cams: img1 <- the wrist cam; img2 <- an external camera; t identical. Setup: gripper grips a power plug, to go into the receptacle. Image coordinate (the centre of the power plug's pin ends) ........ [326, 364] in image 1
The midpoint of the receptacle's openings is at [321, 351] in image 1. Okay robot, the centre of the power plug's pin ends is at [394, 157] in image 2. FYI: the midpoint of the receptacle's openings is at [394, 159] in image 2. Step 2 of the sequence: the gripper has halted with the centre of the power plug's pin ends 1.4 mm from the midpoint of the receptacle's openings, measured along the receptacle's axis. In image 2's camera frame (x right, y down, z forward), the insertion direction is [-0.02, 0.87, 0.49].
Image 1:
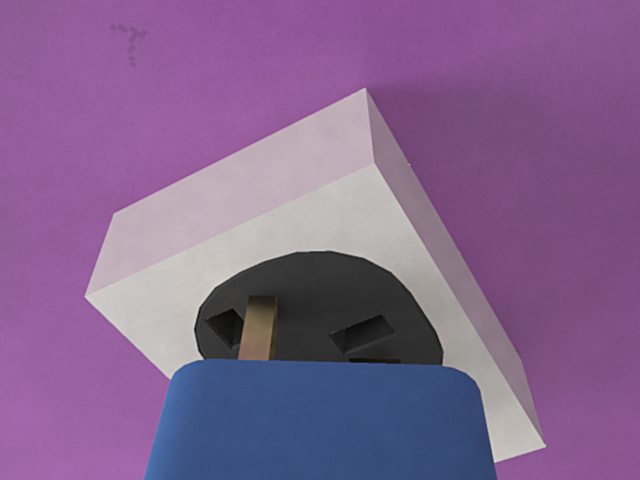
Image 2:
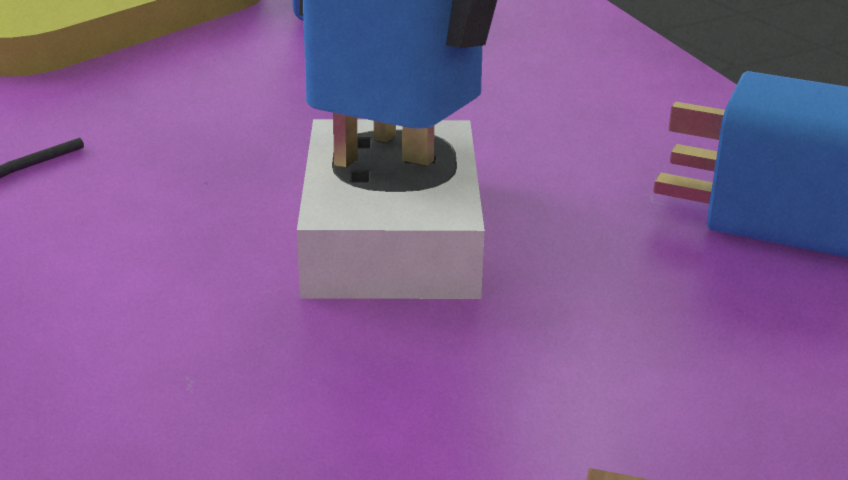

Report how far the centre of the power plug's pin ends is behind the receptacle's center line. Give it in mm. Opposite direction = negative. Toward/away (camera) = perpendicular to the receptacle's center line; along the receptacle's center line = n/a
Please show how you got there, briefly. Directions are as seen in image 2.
Image 2: tip at [394, 157], receptacle at [394, 159]
Image 1: tip at [326, 364], receptacle at [321, 351]
Let g be the gap along the axis, d the offset away from image 2's camera, and s the offset to the right in image 2
s ≈ 0.0 mm
In image 2 it looks 0.5 mm out along the axis: 0.9 g + 0.44 d = 0.5
In image 1 it looks 2.0 mm out along the axis: 0.73 g - 0.6 d - 0.33 s = 2.0
Solving: g = 1.4 mm, d = -1.7 mm
=> -1.7

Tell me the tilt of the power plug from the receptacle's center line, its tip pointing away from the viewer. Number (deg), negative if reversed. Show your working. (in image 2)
If it were straight, the power plug would be seen about 64° from end-on
It's seen about 68° from end-on
Its tail end leans 68 - 64 = 4° away from the viewer, so its tip points toward the viewer
=> -4

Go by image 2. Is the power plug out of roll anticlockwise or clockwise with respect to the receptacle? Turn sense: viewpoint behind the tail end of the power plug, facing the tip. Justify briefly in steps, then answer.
Across its tip, its midline runs from [360, 150] to [430, 164]
Matched to the receptacle, that would run from [354, 157] to [435, 157]
So it's rolled about 29° clockwise
=> Clockwise

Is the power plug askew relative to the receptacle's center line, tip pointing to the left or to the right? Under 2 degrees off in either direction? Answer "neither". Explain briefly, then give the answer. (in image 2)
Tip at [394, 157]
30 mm back along its center line: [394, 55]
If it were straight, that would be at [395, 57]
The difference has a component of 0.6 px to the left
At about 3.67 px/mm, that's 0.6 / 3.67 = 0.2 mm
Its tail end leans asin(0.2 / 30) = 0° that way
=> neither

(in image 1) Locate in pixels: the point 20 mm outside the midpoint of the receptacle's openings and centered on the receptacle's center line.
[321, 459]

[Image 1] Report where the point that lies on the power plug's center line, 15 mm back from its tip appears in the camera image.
[323, 439]

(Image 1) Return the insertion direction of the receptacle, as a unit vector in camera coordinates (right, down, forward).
[0.00, -0.63, 0.78]

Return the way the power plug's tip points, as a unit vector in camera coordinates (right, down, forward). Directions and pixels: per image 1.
[0.04, -0.58, 0.81]

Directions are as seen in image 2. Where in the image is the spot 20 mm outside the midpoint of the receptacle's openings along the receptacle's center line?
[395, 94]

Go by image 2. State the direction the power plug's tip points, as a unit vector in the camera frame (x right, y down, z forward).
[-0.01, 0.90, 0.43]

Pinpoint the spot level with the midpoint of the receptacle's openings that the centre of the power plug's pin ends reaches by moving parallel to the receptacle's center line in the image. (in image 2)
[394, 161]

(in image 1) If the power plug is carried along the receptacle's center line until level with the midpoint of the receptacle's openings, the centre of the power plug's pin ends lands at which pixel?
[326, 357]

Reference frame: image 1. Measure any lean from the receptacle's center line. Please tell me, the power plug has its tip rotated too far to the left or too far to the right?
Too far to the right.

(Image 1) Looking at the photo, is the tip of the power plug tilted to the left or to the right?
To the right.
